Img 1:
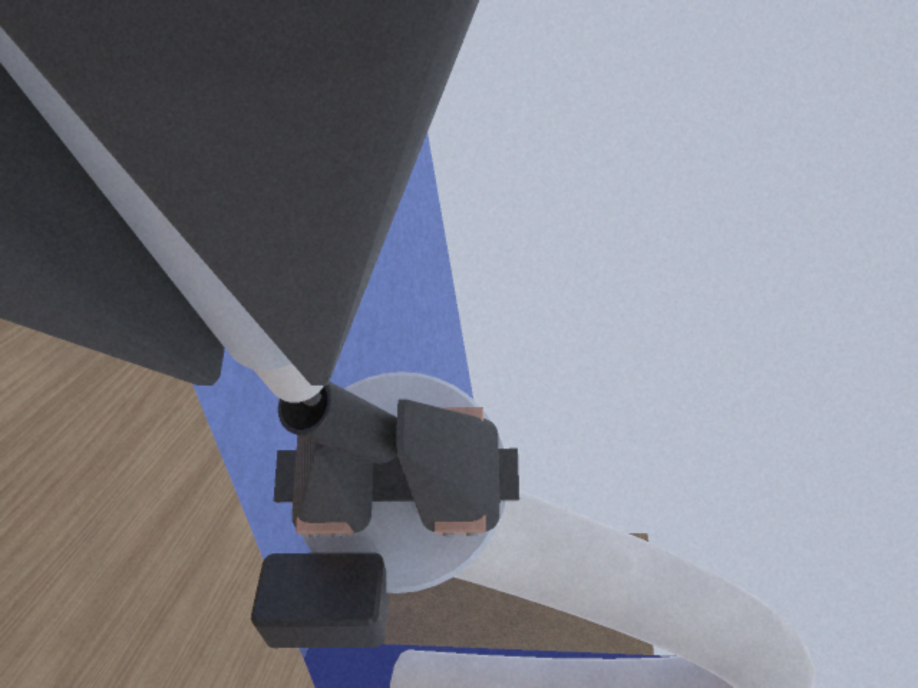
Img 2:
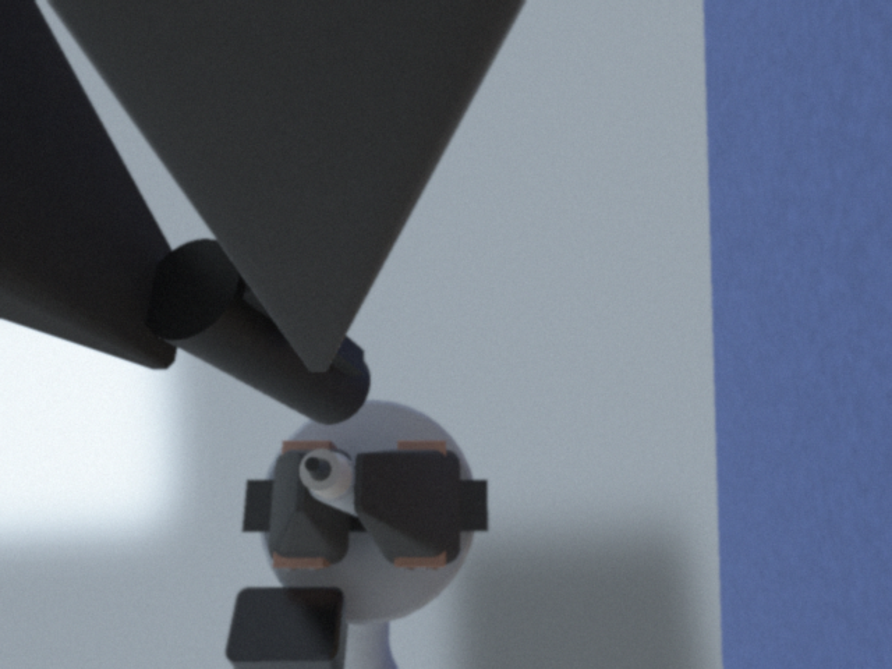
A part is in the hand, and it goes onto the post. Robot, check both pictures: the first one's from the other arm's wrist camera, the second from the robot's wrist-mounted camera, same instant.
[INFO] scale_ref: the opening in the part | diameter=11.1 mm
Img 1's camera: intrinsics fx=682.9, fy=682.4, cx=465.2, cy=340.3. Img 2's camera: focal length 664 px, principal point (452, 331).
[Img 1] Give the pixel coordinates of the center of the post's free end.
(311, 396)
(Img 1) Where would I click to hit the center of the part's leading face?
(304, 403)
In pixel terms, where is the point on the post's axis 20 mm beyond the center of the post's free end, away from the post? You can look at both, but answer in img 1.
(333, 433)
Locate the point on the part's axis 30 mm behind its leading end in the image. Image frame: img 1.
(368, 432)
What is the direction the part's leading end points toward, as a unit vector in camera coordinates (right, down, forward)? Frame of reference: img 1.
[-0.32, -0.32, -0.89]
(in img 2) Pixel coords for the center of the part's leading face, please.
(335, 386)
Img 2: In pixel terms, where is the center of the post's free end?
(311, 463)
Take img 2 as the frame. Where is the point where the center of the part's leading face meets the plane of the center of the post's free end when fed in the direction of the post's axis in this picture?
(355, 419)
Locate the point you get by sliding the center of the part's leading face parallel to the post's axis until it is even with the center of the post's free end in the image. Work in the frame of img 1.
(267, 346)
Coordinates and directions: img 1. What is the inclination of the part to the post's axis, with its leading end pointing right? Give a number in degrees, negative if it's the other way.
-19
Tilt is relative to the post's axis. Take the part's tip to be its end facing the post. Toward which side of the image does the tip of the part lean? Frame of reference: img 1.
Left
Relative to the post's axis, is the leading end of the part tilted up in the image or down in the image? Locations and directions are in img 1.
Down
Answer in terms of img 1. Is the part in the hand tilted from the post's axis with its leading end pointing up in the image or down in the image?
Down
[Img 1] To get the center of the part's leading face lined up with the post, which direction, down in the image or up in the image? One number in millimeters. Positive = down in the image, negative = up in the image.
9
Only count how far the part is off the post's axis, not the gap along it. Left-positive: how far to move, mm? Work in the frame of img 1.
-8 mm
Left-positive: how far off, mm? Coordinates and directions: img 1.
8 mm
